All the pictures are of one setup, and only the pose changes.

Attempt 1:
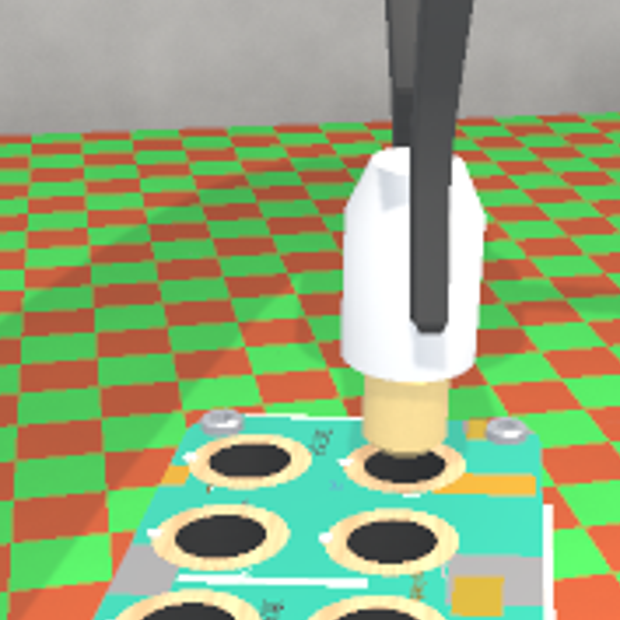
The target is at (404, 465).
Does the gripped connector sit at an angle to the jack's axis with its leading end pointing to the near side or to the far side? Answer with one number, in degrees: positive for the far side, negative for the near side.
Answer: 2
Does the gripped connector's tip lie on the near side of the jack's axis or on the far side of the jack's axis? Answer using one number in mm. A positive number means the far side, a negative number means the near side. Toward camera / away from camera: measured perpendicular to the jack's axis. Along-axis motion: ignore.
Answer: -13
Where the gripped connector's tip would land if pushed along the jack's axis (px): (404, 504)
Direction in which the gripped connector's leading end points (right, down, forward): [-0.08, 0.89, 0.46]

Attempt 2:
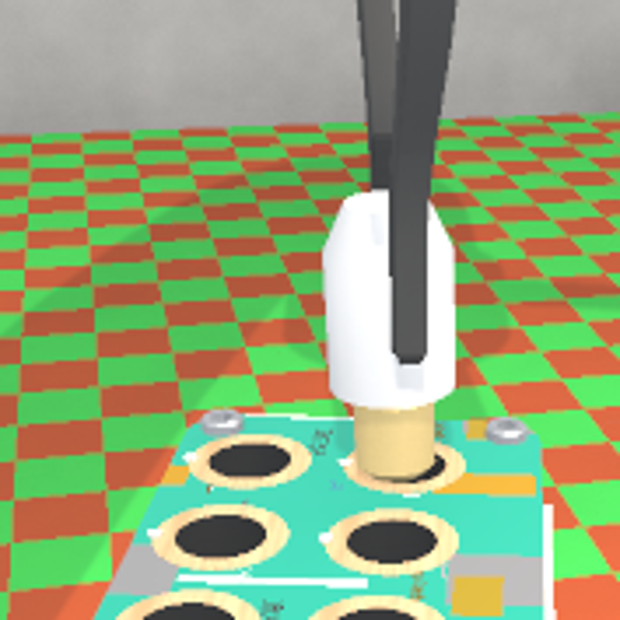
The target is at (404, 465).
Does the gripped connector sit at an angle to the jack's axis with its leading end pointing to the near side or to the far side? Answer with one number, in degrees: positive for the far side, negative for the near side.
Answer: -1
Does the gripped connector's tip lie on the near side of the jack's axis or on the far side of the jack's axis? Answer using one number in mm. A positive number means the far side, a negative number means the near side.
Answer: -3
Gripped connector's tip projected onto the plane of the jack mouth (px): (395, 475)
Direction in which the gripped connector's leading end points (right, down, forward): [0.00, 0.91, 0.41]

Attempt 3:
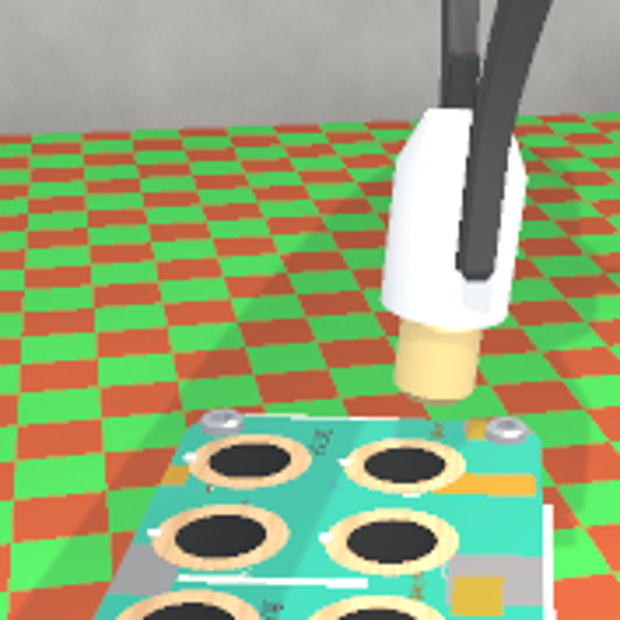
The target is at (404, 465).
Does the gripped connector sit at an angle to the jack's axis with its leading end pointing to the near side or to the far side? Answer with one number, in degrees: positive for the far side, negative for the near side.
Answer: -1
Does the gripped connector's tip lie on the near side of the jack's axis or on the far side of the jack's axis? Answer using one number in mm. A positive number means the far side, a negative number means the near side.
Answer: -1
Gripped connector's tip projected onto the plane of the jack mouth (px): (432, 469)
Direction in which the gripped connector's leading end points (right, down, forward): [-0.14, 0.91, 0.39]

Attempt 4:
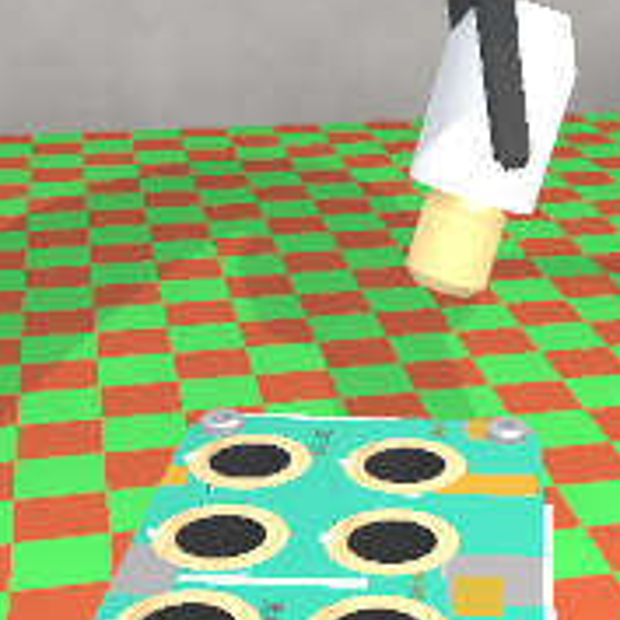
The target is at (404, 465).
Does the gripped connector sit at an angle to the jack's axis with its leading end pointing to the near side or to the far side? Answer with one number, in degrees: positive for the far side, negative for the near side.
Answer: -10
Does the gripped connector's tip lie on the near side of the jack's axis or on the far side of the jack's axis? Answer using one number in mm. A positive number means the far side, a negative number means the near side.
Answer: 0
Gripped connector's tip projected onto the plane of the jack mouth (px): (440, 465)
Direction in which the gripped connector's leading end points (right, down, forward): [-0.30, 0.93, 0.22]

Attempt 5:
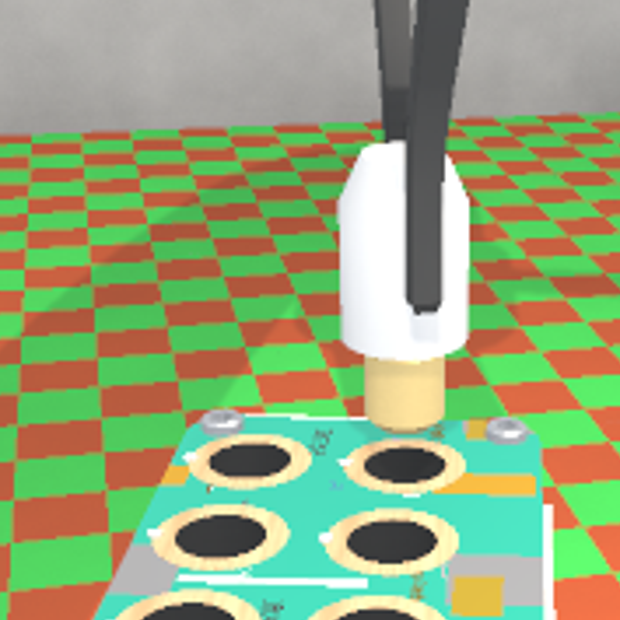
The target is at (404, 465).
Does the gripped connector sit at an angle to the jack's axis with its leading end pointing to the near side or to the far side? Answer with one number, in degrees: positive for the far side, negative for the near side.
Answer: 0
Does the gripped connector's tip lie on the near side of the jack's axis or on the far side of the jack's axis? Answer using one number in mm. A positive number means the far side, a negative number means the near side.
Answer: 0
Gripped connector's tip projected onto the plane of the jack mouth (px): (404, 465)
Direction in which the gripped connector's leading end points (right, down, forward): [-0.03, 0.91, 0.42]
